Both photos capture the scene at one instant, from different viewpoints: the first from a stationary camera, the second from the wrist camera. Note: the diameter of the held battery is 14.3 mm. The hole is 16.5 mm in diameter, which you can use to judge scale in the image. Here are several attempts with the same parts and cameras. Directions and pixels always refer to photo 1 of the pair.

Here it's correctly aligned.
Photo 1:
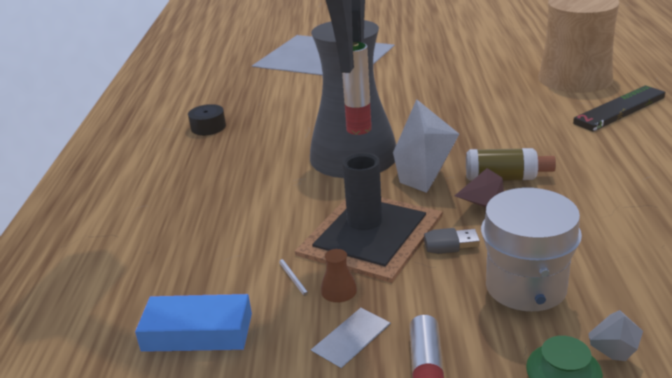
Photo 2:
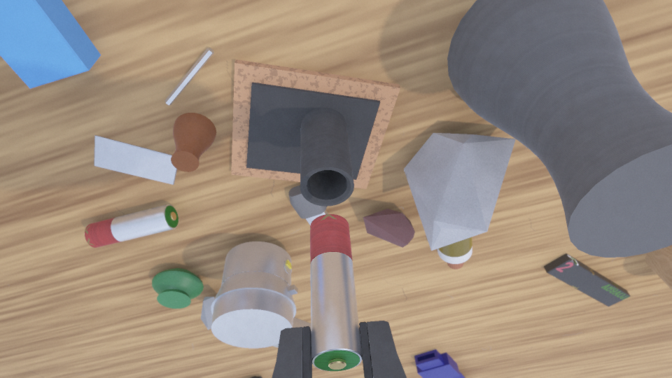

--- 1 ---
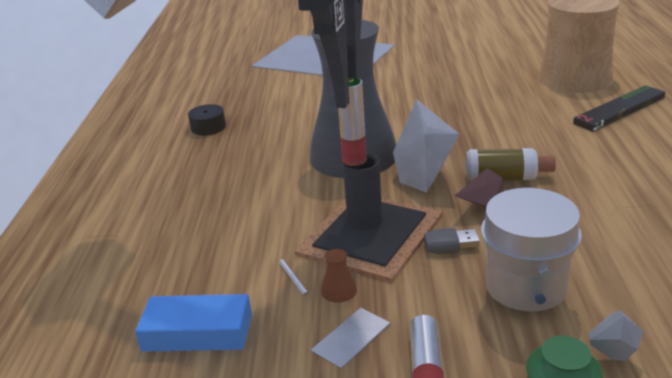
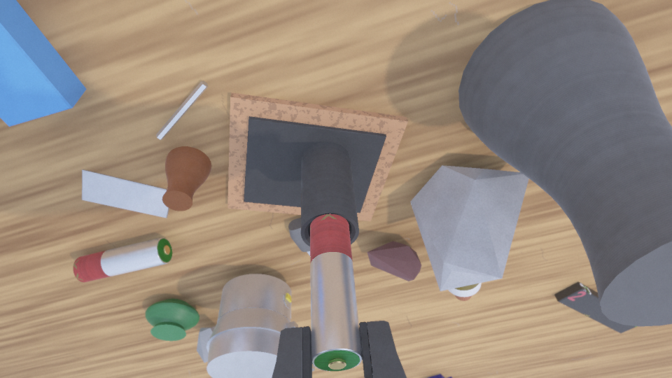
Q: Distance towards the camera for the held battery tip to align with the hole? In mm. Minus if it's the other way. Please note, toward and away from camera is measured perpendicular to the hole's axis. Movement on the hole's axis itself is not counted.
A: 1.1
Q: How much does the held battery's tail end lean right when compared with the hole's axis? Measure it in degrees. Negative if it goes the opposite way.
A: 0
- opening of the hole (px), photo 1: (361, 161)
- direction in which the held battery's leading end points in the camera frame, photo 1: [0.07, 0.85, 0.52]

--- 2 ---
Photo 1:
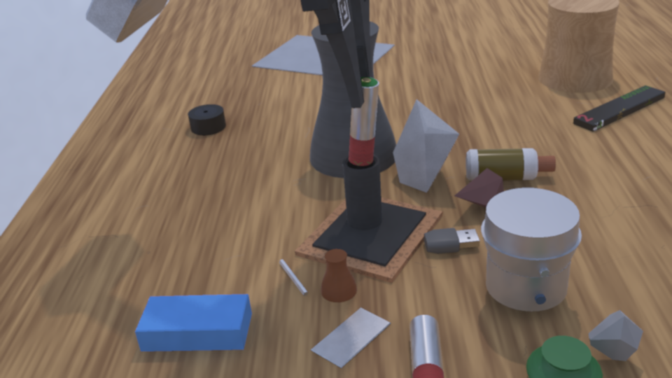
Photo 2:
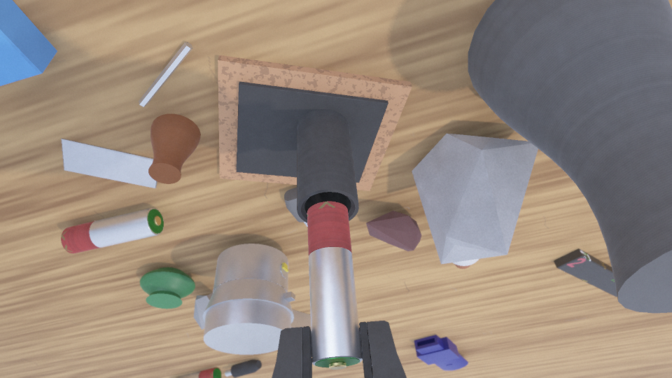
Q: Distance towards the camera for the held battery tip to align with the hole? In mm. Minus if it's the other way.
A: -0.2
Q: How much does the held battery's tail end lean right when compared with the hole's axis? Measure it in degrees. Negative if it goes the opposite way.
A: 7
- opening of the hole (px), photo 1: (361, 161)
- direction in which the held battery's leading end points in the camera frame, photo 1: [-0.04, 0.84, 0.54]

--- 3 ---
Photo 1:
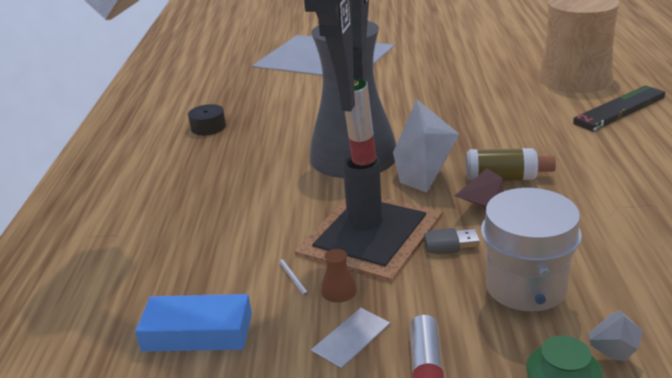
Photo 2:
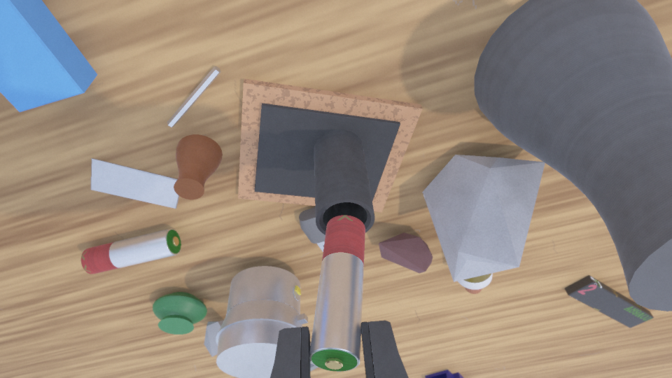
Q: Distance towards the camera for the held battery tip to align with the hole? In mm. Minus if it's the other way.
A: -0.5
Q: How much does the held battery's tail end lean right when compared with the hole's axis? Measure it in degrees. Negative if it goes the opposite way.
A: -3
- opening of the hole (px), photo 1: (361, 161)
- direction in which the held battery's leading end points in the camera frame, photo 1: [0.13, 0.78, 0.62]

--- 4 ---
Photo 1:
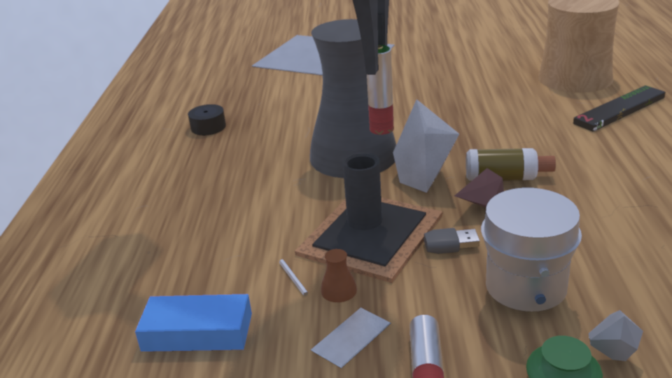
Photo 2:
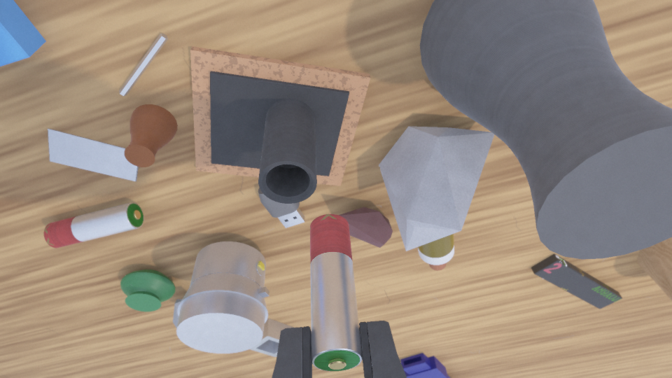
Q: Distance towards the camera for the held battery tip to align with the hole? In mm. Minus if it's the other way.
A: 11.5
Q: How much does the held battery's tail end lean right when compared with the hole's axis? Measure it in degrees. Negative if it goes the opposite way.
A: 0
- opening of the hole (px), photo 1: (361, 161)
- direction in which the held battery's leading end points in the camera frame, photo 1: [0.07, 0.85, 0.52]

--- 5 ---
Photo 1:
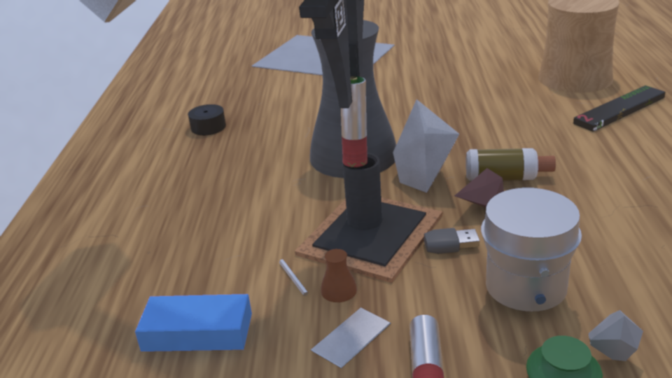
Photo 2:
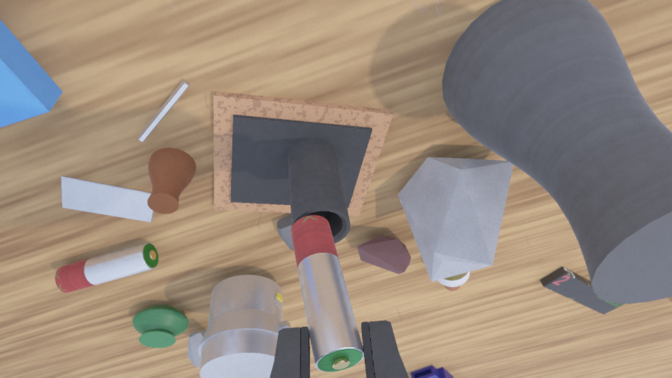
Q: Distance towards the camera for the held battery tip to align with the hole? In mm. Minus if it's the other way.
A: -3.2
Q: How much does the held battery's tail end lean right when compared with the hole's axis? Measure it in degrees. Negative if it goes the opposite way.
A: 2
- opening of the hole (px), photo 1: (361, 161)
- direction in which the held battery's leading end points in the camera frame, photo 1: [0.04, 0.90, 0.44]
